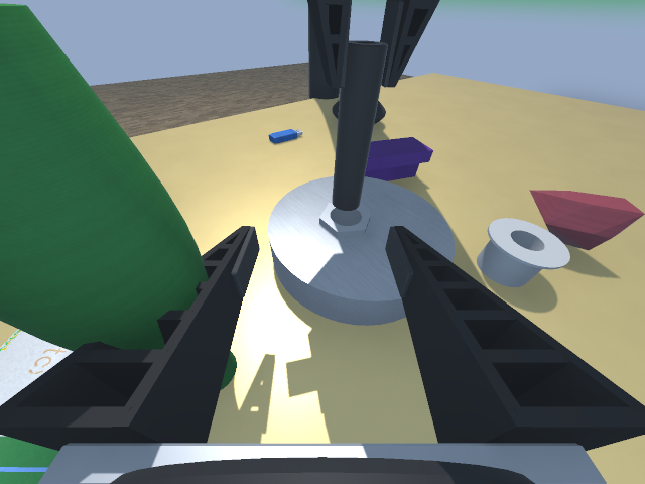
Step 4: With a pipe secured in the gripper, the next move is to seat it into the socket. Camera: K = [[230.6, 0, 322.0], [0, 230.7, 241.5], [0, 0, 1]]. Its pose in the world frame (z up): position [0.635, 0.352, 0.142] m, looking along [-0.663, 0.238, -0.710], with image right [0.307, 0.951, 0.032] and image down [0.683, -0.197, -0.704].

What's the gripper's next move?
It's lined up and straight, so guide it straight in.

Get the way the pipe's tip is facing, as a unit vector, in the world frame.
[0.00, 0.00, -1.00]

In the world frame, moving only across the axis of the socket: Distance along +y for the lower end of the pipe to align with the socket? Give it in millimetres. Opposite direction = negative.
+1.3

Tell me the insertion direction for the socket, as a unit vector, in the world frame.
[0.00, 0.00, -1.00]
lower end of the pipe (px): (345, 202)
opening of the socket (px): (345, 215)
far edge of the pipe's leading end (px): (346, 194)
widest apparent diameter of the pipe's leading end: 28 px
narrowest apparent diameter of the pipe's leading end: 16 px
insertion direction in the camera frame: [-0.03, 0.70, 0.71]
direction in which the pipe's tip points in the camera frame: [-0.03, 0.70, 0.71]
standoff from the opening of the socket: 12.0 mm
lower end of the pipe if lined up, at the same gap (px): (347, 202)
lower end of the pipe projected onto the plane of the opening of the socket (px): (344, 215)
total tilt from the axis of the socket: 0°
